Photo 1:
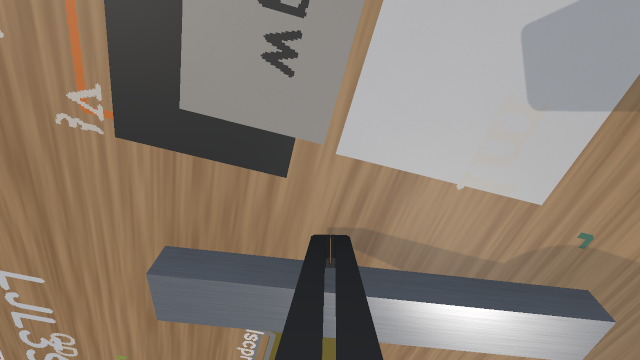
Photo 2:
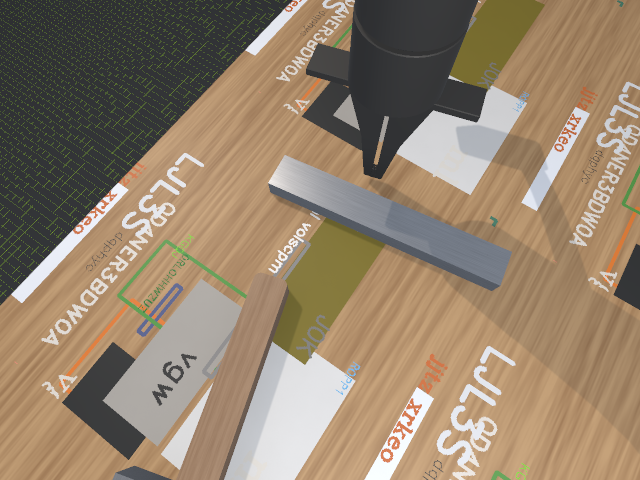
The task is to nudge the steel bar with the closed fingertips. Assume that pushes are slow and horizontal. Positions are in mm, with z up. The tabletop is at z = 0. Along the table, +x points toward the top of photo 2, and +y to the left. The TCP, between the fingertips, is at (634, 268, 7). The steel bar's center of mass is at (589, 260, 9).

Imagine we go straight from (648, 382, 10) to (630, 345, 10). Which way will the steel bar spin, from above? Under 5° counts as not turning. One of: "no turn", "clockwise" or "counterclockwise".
no turn
